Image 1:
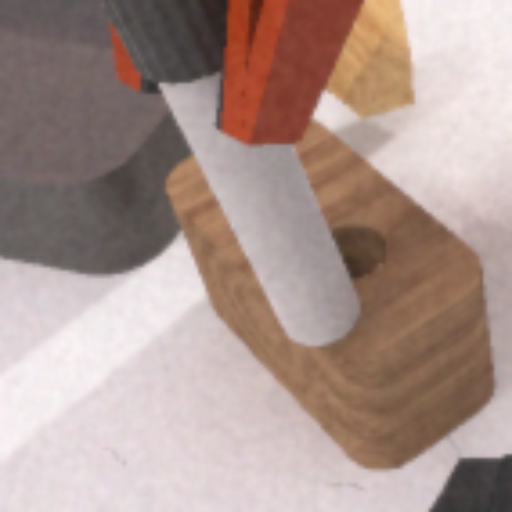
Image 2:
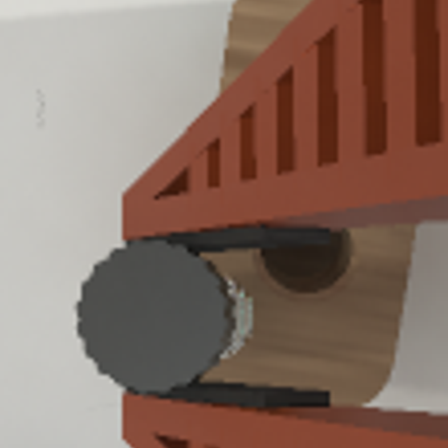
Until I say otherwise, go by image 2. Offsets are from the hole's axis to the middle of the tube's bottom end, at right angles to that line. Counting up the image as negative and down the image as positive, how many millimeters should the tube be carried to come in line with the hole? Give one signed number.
-9.0 mm
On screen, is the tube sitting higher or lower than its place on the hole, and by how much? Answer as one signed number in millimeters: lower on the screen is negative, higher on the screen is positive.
-9.0 mm
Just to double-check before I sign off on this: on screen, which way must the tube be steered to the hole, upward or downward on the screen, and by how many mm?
Upward, 9.0 mm
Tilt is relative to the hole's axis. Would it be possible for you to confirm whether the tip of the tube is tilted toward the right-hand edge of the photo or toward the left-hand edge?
It is tilted toward the right-hand edge.
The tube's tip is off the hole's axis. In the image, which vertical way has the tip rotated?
Down
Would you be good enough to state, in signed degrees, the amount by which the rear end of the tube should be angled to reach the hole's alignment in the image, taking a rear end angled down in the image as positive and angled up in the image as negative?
+6°
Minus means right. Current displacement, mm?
12.3 mm
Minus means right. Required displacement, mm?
-12.3 mm
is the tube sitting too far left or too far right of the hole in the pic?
too far left
